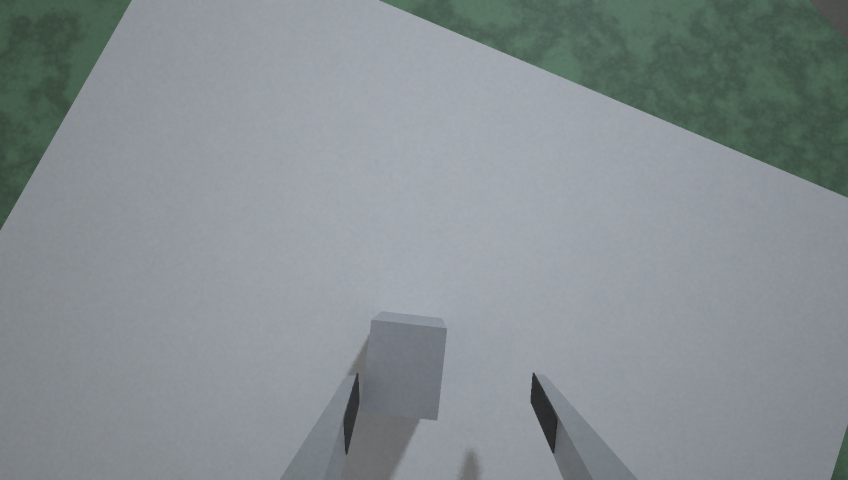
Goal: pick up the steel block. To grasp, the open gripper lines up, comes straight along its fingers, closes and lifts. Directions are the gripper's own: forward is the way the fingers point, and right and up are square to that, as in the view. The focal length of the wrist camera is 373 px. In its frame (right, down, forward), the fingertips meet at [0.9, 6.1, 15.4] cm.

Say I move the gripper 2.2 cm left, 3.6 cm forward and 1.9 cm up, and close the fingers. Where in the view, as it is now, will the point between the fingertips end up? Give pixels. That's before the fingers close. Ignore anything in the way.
[395, 308]

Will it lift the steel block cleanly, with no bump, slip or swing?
Yes

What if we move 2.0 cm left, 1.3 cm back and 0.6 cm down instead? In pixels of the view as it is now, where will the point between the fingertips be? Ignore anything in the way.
[395, 423]

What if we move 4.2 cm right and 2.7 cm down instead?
[543, 441]
